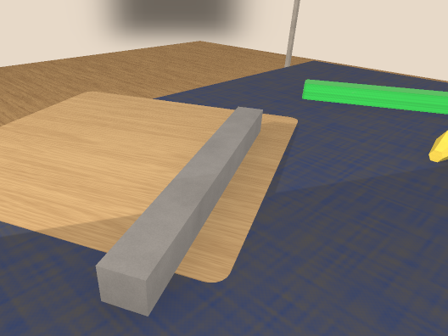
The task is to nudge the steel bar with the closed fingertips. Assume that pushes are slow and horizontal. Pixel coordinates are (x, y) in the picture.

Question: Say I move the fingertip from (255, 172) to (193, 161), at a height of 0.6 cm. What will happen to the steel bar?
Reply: It slides, and turns counterclockwise by about 15° (seen from above).
